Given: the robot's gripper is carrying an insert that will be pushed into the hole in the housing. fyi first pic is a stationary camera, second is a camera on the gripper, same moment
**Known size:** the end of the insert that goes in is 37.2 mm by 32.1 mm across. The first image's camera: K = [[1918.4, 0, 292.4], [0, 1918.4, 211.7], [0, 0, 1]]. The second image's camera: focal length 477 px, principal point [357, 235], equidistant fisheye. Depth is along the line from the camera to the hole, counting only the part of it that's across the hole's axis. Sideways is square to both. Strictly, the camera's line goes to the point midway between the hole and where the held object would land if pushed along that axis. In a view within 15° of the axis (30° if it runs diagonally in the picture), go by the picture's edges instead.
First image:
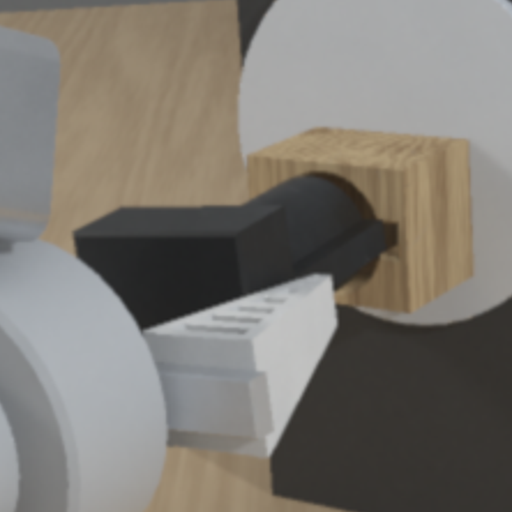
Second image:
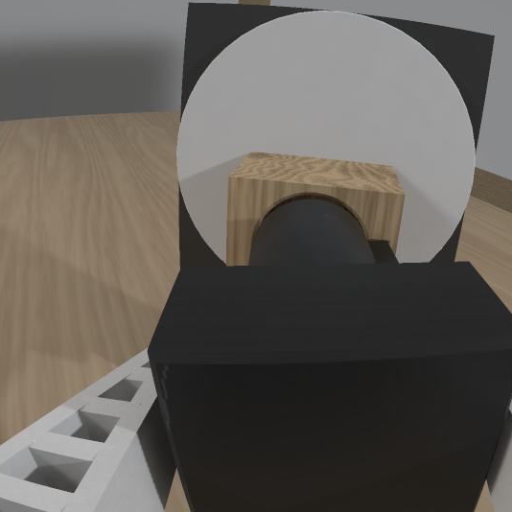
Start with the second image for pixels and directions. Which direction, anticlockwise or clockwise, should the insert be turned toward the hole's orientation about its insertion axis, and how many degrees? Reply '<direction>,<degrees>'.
clockwise,4
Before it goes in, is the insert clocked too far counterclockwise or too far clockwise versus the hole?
counterclockwise
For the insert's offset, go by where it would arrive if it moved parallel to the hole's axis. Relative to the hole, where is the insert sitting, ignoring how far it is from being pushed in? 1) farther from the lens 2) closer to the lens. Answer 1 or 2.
2
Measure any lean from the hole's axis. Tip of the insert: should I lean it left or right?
Right.
